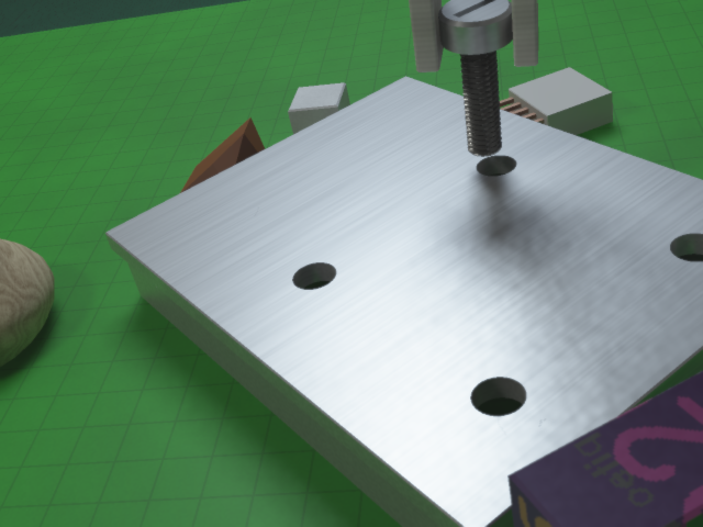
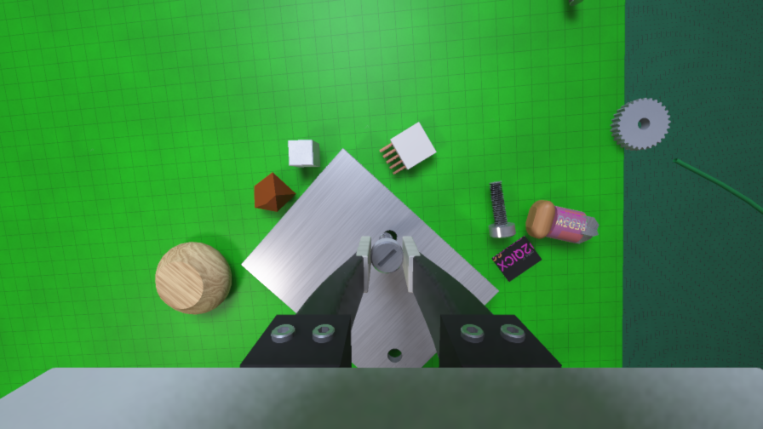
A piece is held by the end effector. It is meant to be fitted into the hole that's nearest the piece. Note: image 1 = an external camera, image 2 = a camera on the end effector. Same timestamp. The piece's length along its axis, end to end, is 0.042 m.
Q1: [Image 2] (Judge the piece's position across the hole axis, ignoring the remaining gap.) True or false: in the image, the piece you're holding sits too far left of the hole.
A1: True

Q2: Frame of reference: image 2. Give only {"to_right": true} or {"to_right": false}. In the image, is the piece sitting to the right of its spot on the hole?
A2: {"to_right": false}

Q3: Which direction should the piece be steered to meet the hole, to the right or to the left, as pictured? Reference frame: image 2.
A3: It should be steered to the right.

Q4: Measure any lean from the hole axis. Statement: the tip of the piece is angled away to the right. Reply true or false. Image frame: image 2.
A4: false

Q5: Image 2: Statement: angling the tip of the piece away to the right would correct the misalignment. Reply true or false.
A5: true

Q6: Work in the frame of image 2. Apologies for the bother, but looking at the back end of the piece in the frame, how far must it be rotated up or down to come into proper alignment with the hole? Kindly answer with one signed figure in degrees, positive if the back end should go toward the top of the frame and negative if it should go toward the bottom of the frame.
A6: +2.5°

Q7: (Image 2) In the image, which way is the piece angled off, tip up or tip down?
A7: Tip up

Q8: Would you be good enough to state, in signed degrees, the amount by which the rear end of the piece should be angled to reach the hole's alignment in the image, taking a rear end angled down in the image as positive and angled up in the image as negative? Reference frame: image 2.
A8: -2.5°
